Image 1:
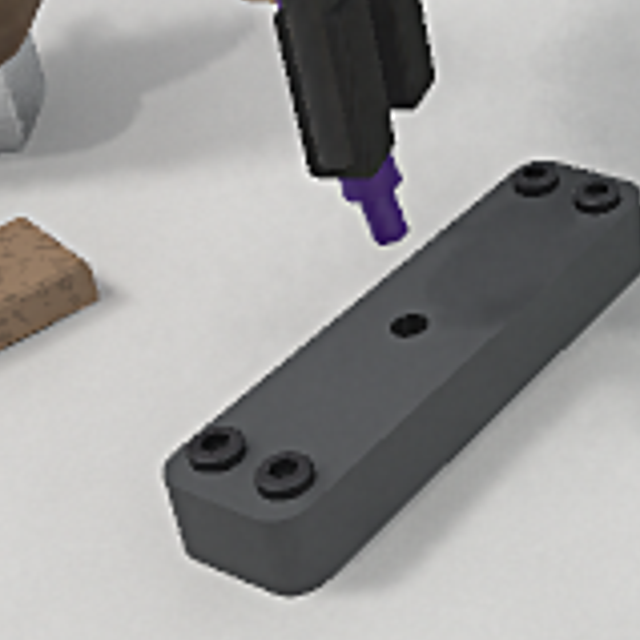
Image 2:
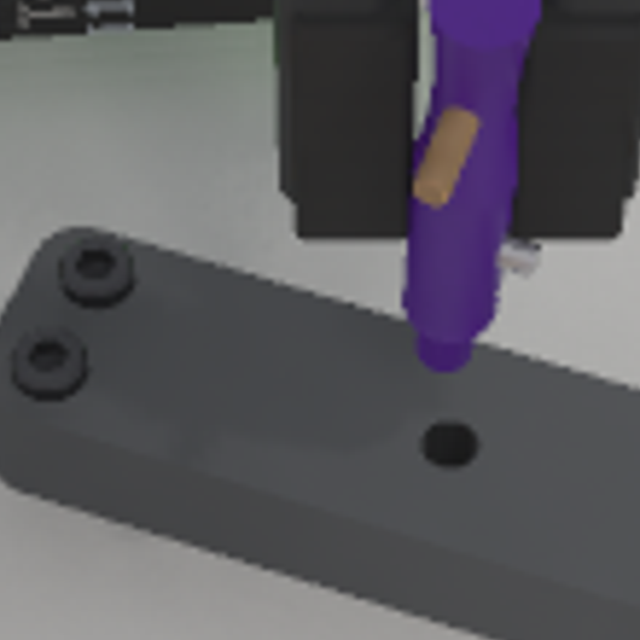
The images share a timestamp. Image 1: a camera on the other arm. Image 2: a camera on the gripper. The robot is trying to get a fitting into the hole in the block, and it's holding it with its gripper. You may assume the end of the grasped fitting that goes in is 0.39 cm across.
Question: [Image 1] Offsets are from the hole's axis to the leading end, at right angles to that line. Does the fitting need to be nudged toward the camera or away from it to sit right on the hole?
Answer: Toward it

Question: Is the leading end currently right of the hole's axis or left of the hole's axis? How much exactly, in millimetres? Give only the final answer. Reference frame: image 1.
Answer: 0.1 mm left

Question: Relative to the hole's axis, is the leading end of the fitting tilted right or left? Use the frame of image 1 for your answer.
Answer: Right

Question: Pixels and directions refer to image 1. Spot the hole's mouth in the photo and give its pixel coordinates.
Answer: (409, 325)

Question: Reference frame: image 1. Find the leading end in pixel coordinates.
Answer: (391, 235)

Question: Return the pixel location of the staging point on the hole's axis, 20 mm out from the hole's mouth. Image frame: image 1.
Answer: (380, 172)

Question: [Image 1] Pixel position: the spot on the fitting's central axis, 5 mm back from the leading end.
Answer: (376, 196)

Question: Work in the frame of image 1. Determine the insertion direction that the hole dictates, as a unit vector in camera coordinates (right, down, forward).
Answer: [0.05, 0.85, 0.52]

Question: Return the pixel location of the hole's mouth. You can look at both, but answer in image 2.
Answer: (450, 444)

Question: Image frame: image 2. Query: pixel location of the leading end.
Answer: (444, 349)

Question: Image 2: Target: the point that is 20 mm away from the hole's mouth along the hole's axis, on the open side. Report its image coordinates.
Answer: (460, 260)

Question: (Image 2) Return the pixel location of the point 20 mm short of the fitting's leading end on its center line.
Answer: (463, 181)

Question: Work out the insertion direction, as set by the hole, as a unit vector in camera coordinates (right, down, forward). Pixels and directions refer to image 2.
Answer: [0.00, 0.42, 0.91]

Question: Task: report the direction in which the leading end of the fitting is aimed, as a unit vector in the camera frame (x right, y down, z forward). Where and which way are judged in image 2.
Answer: [-0.02, 0.28, 0.96]

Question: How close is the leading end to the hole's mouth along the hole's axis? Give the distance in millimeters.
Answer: 11.5 mm

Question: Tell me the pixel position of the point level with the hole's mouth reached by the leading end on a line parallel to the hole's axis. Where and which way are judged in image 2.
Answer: (439, 450)

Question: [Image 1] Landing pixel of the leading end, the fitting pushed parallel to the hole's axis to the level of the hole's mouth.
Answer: (407, 320)

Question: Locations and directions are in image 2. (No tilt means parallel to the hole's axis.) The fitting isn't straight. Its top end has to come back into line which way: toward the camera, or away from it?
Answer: away

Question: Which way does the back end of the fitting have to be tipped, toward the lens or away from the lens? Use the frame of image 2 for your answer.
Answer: Away from the lens
